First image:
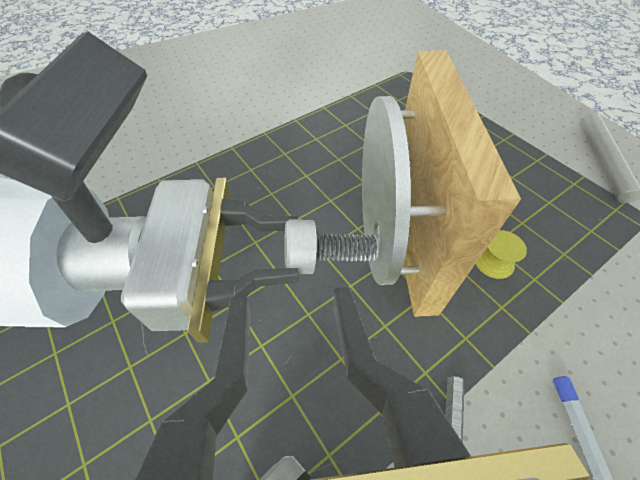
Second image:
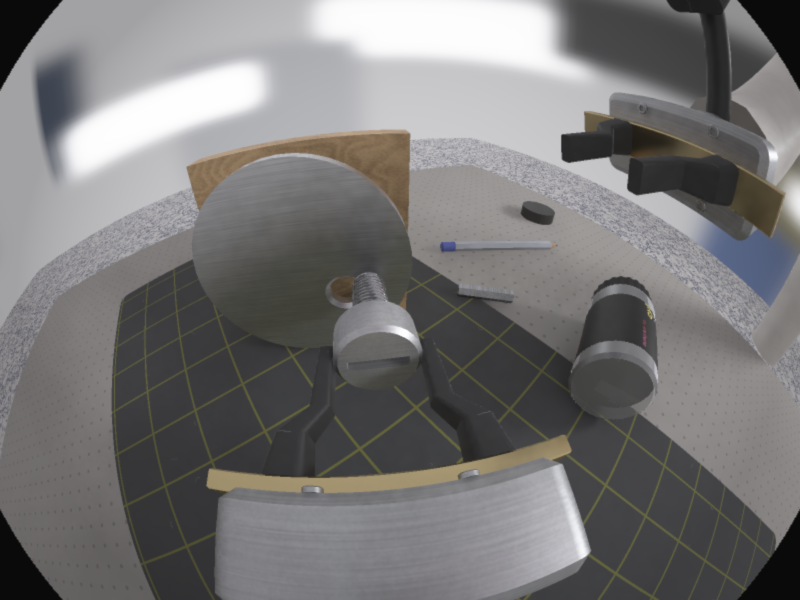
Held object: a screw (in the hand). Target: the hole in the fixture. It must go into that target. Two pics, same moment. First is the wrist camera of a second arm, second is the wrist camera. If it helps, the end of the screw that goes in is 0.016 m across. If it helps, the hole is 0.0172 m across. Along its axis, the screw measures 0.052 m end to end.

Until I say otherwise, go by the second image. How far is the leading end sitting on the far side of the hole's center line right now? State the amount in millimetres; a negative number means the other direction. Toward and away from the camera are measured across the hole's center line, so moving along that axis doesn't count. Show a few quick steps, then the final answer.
The second image: leading end at (368, 286), hole at (346, 292)
The first image: leading end at (374, 248), hole at (376, 237)
Let g be the gap along the axis, d the offset away from the second image's camera, and s the offset to the right in the second image
s ≈ 10.9 mm
In the second image it looks -3.6 mm out along the axis: 0.64 g + 0.77 d - 0.05 s = -3.6
In the first image it looks 1.3 mm out along the axis: 0.98 g + 0.15 d - 0.09 s = 1.3
Solving: g = 3.4 mm, d = -6.8 mm
Final answer: -6.8
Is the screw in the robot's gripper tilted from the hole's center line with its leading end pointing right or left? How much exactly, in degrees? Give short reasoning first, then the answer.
Leading end at (368, 286)
50 mm back along its center line: (378, 360)
If it were straight, that would be at (374, 374)
The difference has a component of 3.1 px right
At about 2.9 px/mm, that's 3.1 / 2.9 = 1.1 mm
Its rear end leans asin(1.1 / 50) = 1° that way, so its leading end points left
Final answer: 1° left
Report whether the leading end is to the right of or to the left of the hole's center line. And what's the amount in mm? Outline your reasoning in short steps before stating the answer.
Leading end at (368, 286), hole at (346, 292)
Gap along the axis ≈ 3.3 mm
Pushed straight in, it lands at (368, 282)
Its miss has a component of 21.9 px right
Scale that way ≈ 2.02 px/mm
Offset = 21.9 / 2.02 = 10.8 mm
Final answer: 10.8 mm right
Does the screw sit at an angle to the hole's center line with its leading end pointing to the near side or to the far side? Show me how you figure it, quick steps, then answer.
Leading end at (368, 286)
50 mm back along its center line: (378, 360)
If it were straight, that would be at (374, 374)
The difference has a component of 12.7 px to the near side
At about 1.65 px/mm, that's 12.7 / 1.65 = 7.7 mm
Its rear end leans asin(7.7 / 50) = 9° that way, so its leading end points to the far side
Final answer: Far side
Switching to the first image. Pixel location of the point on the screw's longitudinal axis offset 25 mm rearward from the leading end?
(332, 247)
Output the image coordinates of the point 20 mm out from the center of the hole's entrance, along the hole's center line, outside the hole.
(344, 239)
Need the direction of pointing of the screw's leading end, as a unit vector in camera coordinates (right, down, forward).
[0.99, 0.02, 0.16]
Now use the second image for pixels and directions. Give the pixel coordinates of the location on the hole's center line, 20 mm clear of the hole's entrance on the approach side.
(345, 321)
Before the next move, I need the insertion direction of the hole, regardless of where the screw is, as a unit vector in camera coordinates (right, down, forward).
[-0.12, -0.66, 0.74]
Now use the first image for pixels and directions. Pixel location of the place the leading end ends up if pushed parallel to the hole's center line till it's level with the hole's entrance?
(380, 247)
